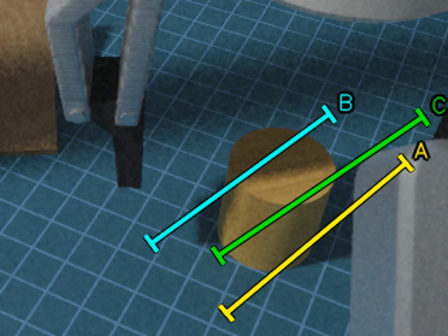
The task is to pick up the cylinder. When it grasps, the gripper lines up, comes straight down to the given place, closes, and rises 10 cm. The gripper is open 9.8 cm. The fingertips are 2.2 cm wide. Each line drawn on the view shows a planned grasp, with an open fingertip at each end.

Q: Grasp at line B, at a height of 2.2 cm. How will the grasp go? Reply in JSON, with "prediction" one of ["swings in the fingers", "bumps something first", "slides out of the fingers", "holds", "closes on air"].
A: {"prediction": "holds"}
